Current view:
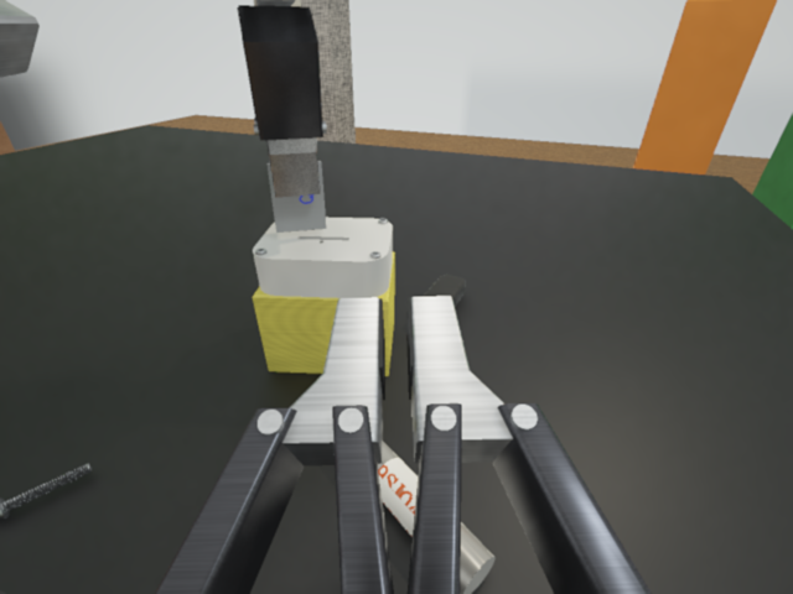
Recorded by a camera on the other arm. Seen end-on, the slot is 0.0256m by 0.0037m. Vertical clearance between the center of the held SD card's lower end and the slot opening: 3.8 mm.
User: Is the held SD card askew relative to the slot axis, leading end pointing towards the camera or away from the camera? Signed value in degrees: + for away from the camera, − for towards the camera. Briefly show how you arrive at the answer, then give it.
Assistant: If it were straight, the held SD card would be seen about 67° from end-on
It's seen about 72° from end-on
Its top leans 72 - 67 = 5° away from the camera, so its leading end points towards the camera
=> -5
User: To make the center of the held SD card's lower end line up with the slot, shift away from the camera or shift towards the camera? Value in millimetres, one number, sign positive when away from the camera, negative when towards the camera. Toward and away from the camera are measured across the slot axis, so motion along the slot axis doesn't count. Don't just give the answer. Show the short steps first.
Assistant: Leading end at [301, 230], slot at [323, 238]
Gap along the axis ≈ 3.8 mm
Pushed straight in, it lands at [302, 237]
Its miss has a component of 2.5 px away from the camera
Scale that way ≈ 0.83 px/mm
Offset = 2.5 / 0.83 = 3.0 mm
=> -3.0
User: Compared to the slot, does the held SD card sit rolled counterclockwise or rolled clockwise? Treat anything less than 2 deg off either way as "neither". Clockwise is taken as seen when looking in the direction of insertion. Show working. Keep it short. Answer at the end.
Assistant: Across its leading end, its midline runs from [276, 232] to [326, 228]
Matched to the slot, that would run from [277, 229] to [325, 230]
So it's rolled about 19° counterclockwise
=> Counterclockwise
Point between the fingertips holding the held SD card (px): [296, 187]
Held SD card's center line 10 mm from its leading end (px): [299, 210]
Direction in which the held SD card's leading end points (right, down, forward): [-0.01, 0.89, 0.46]
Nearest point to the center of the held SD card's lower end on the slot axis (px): [322, 231]
